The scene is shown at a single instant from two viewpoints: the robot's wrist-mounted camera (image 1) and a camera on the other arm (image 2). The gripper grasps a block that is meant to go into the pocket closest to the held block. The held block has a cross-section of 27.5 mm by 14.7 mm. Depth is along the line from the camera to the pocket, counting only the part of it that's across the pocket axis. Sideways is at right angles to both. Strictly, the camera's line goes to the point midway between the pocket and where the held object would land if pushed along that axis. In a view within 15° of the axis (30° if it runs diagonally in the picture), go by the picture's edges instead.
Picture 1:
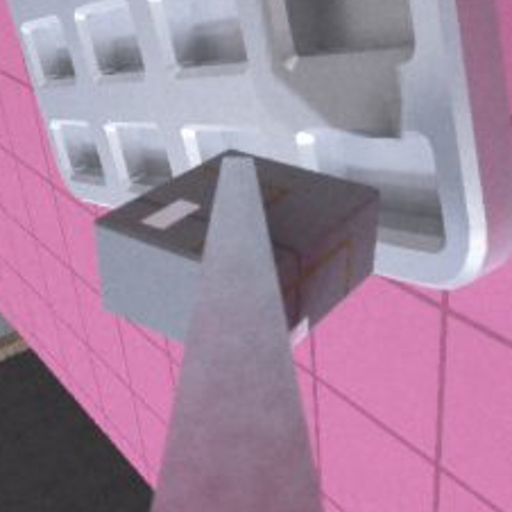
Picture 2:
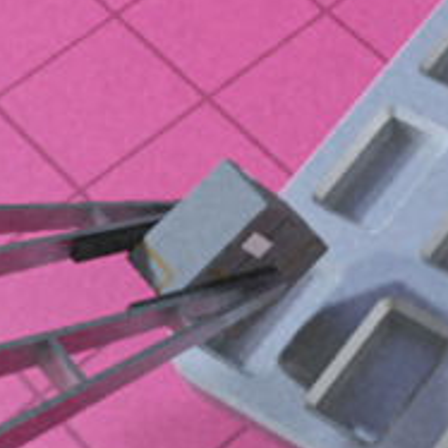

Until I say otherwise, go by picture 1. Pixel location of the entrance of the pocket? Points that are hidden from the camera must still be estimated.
[365, 187]

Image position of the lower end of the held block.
[299, 208]

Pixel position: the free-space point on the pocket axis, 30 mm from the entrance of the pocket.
[214, 251]

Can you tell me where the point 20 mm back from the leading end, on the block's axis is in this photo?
[224, 260]

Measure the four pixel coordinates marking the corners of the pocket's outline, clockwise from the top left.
[303, 138], [421, 144], [437, 243], [320, 221]

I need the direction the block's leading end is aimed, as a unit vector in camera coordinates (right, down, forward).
[0.58, -0.39, 0.72]

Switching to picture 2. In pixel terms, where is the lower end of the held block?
[262, 272]

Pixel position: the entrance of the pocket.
[269, 306]

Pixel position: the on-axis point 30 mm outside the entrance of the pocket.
[240, 230]

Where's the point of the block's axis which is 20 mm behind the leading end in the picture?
[222, 246]

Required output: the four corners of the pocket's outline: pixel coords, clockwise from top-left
[280, 242], [337, 273], [257, 373], [199, 339]

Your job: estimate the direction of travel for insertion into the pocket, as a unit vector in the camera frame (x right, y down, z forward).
[0.06, 0.51, 0.86]

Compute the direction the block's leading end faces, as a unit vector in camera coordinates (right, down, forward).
[0.25, 0.24, 0.94]

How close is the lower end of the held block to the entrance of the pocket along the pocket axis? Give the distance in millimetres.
13.0 mm

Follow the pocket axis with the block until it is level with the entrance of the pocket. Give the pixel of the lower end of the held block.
[274, 303]

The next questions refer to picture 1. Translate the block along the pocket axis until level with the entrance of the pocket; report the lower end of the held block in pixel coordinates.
[360, 182]

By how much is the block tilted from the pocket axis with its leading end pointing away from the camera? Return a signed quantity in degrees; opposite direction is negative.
18

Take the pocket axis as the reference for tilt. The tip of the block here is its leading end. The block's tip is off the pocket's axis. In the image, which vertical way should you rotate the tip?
Down

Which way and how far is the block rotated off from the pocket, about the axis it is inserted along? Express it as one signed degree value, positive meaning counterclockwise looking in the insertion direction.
-17°

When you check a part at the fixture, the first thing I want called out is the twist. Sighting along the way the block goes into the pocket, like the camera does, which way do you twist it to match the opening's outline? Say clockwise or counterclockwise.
counterclockwise
